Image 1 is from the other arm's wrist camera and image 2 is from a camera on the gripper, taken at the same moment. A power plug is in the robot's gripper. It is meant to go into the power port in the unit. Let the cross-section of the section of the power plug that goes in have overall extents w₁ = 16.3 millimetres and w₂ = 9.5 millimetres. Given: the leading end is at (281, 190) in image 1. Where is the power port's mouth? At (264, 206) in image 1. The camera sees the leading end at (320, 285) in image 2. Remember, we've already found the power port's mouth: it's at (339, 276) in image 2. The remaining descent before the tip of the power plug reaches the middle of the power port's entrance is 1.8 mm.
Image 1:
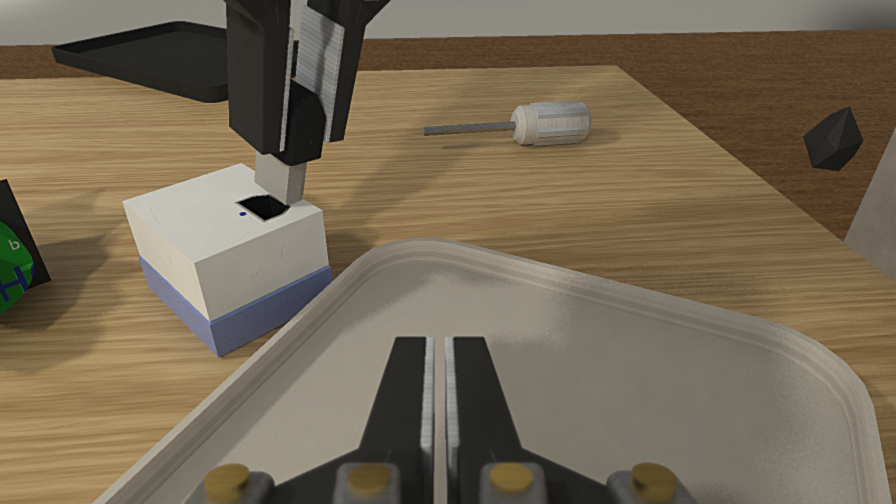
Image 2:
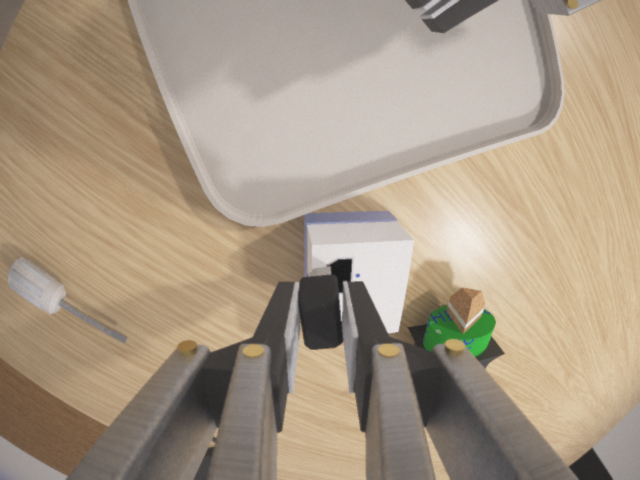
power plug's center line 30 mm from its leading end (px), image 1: (288, 107)
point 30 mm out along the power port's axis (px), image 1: (248, 117)
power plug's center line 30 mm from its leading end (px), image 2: (321, 319)
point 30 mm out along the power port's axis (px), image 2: (355, 321)
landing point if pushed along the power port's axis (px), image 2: (320, 283)
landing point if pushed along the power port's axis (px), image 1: (282, 195)
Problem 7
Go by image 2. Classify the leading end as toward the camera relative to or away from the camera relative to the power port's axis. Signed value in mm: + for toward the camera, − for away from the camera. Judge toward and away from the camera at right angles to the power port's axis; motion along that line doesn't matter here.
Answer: -0.5
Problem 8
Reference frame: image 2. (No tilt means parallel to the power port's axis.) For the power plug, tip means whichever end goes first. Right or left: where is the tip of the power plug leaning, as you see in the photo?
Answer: right
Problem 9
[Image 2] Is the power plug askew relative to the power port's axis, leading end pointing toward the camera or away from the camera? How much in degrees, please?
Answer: away, 12.6 degrees
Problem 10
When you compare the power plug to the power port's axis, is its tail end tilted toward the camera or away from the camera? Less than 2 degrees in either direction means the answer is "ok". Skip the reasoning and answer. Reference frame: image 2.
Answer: toward
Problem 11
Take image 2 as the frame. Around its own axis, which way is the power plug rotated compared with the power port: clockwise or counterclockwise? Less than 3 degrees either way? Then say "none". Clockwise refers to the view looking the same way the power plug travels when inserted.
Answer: counterclockwise
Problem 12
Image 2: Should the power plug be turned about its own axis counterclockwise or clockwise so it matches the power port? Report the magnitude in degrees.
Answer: clockwise, 5.9 degrees
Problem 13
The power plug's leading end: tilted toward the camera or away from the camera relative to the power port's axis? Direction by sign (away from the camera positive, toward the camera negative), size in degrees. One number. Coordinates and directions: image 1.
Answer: 6.4
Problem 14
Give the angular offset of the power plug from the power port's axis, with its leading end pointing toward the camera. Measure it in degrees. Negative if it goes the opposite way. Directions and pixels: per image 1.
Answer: -6.4
